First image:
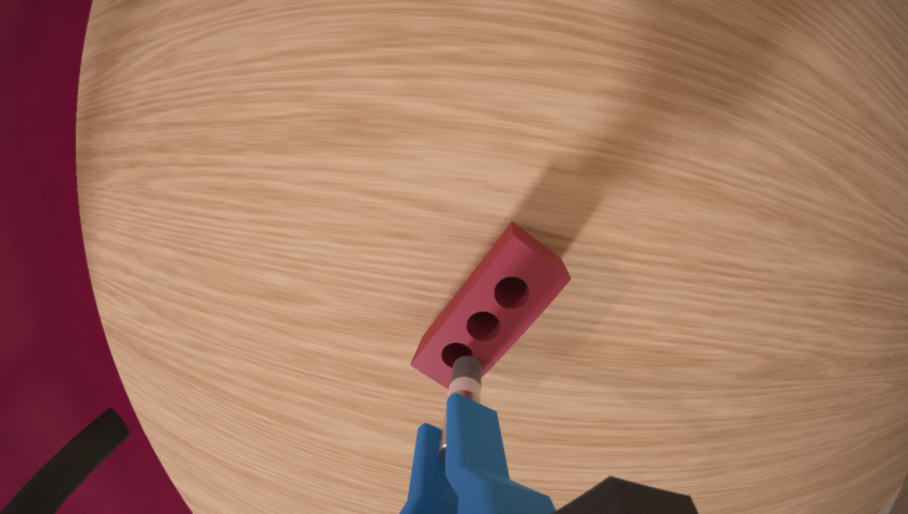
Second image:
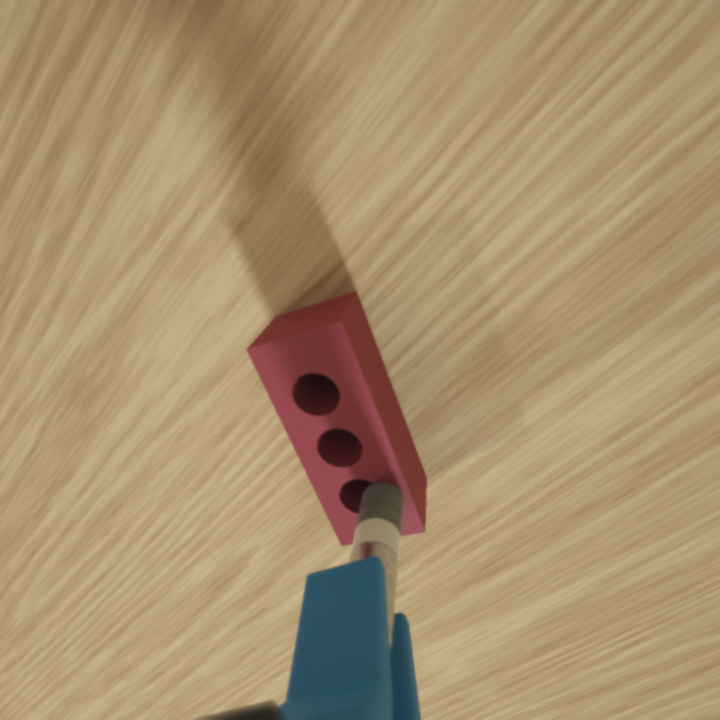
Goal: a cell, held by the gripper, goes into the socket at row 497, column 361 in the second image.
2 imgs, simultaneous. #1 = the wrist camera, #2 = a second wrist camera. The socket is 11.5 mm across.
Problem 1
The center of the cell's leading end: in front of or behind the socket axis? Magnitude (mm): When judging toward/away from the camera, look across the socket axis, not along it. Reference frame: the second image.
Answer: in front, 1.3 mm
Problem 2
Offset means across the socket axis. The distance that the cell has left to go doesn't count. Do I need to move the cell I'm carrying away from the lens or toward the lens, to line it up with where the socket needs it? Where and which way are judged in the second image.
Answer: I need to move it away from the lens.
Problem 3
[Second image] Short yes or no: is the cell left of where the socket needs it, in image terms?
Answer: No
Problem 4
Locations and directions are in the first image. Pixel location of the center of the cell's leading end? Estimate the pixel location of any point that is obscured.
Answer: [467, 367]
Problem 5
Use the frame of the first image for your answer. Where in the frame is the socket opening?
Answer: [457, 356]
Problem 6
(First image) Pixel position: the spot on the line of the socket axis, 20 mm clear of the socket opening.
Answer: [449, 390]
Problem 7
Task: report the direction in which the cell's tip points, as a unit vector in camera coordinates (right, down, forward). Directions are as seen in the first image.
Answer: [0.08, -0.26, 0.96]
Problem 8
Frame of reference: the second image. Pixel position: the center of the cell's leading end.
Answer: [383, 498]
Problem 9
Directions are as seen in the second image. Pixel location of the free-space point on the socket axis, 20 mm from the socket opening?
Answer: [348, 558]
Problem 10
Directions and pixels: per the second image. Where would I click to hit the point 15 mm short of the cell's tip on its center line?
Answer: [376, 541]
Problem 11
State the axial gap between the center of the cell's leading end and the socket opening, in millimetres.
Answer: 0.4 mm
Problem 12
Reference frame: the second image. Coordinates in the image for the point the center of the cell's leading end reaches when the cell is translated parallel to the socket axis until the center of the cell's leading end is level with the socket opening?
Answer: [383, 497]
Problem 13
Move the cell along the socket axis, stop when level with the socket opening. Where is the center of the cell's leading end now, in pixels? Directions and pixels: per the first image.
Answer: [467, 366]
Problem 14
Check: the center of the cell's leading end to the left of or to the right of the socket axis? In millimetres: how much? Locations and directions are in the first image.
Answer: right, 4.4 mm
